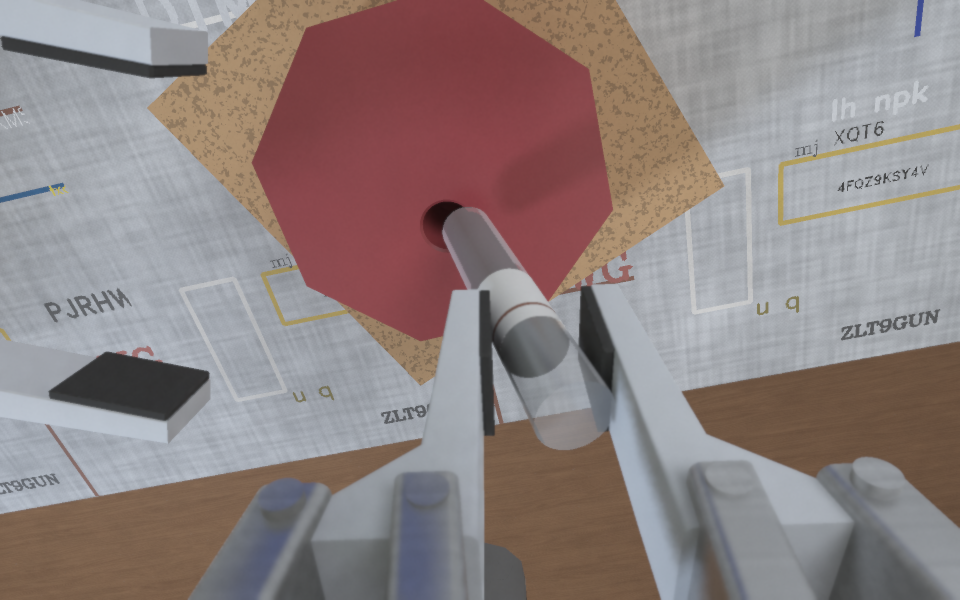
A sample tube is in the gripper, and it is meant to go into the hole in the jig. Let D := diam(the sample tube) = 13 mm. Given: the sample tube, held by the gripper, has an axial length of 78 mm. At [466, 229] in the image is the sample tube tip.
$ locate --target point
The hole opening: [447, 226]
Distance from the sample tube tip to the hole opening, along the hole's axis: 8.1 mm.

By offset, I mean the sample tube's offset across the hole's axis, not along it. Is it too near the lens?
Yes

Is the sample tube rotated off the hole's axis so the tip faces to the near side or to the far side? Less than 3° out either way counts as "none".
none

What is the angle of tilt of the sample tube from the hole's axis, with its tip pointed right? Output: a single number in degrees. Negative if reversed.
-14

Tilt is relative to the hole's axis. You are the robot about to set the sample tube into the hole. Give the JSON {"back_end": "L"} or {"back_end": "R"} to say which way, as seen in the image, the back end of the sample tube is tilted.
{"back_end": "R"}
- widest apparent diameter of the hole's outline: 51 px
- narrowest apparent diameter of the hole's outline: 48 px
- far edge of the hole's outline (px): [445, 250]
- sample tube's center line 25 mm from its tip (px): [489, 269]
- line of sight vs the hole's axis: 20°
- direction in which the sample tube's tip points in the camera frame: [-0.24, -0.47, 0.85]
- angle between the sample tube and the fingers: 14°
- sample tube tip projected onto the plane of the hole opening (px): [466, 219]
